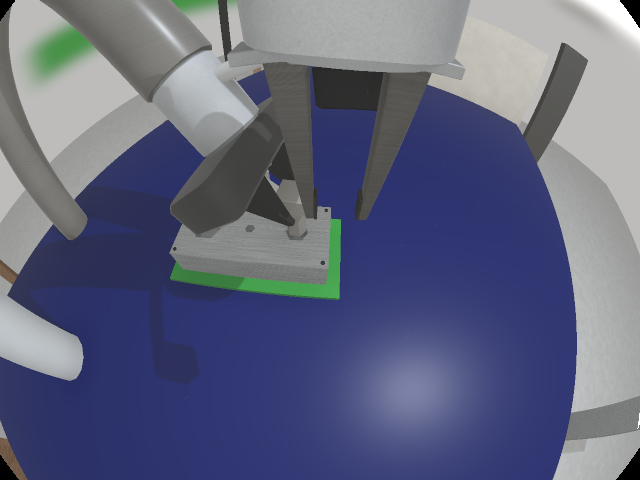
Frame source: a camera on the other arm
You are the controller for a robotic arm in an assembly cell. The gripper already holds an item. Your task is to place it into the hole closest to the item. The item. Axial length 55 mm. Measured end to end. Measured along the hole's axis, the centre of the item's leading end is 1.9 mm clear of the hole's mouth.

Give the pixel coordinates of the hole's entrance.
(296, 231)
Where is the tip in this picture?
(296, 229)
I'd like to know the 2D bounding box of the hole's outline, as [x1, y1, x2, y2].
[286, 224, 307, 239]
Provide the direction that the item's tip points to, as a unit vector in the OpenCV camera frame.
[-0.01, 0.59, 0.81]
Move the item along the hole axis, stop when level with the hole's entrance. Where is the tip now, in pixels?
(296, 230)
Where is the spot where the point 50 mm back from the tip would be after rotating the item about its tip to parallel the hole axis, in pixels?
(294, 195)
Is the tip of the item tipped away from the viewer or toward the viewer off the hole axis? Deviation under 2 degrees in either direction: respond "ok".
ok
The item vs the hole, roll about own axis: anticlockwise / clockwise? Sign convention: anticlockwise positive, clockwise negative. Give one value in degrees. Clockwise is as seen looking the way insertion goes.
-7
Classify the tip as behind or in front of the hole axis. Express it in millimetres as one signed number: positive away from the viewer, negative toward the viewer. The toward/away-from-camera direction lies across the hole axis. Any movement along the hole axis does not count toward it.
1.0
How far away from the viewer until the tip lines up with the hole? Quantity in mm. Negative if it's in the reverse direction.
-1.0
